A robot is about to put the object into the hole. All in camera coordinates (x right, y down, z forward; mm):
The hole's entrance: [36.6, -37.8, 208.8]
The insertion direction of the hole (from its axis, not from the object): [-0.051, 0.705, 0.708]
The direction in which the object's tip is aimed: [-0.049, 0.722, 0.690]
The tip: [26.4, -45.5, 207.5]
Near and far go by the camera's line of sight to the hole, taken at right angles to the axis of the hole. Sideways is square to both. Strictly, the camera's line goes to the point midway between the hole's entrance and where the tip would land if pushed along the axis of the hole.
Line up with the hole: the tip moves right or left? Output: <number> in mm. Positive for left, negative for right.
-11.2
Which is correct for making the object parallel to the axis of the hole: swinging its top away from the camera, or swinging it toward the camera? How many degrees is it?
toward, 1 degree
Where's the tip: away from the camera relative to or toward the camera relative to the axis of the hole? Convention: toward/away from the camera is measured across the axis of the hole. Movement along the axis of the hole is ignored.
away
